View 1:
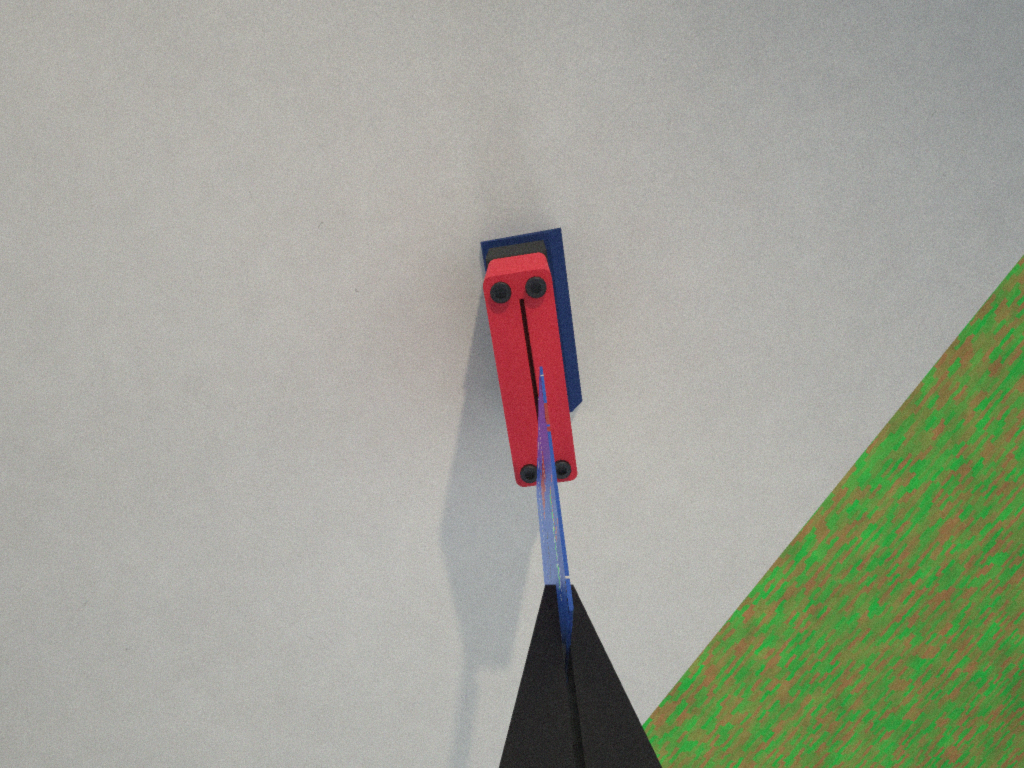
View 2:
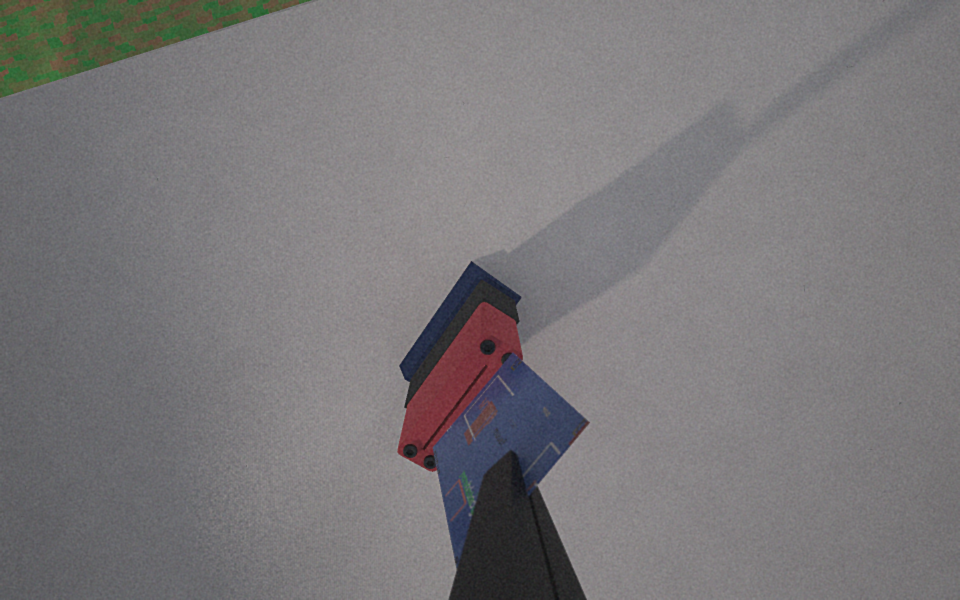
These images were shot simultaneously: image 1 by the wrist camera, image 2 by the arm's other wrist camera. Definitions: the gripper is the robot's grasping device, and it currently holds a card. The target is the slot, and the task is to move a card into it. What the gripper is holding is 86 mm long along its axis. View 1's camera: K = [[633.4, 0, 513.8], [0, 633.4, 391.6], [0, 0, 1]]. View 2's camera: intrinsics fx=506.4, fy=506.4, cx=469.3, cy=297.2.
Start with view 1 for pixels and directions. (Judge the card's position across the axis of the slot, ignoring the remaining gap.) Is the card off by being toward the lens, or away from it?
Away from the lens, 15 mm.

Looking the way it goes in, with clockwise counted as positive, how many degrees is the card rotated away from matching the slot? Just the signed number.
+8

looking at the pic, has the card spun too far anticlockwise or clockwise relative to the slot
clockwise

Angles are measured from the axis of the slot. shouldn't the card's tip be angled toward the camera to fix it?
no

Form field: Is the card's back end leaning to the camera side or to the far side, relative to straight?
The back end leans 16° to the far side.

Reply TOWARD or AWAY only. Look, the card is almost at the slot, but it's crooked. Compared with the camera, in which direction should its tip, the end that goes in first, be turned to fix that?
AWAY
